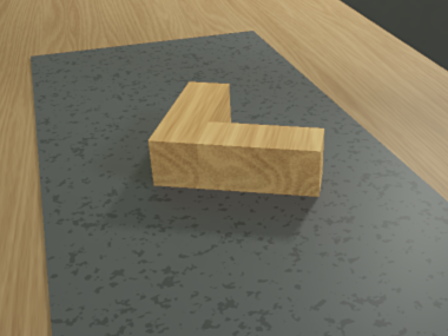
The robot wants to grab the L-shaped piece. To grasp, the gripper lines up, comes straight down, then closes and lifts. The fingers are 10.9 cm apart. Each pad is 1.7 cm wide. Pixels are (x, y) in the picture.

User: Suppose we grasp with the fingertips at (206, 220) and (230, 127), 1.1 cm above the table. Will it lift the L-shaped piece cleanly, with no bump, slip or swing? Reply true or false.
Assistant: false
